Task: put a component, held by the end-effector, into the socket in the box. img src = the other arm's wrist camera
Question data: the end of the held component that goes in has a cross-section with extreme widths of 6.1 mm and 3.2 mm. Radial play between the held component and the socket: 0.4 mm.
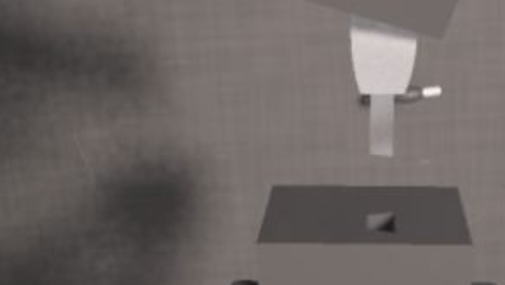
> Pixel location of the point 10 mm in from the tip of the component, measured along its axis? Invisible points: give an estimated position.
(382, 81)
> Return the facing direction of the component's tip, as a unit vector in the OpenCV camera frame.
[-0.01, 0.88, 0.47]
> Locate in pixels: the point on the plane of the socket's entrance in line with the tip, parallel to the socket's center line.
(379, 221)
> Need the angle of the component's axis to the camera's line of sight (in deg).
71
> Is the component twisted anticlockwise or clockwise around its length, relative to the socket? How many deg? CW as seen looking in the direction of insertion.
0°
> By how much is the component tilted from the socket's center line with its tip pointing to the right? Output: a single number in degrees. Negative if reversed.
0
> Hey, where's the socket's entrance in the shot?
(380, 222)
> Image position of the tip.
(380, 149)
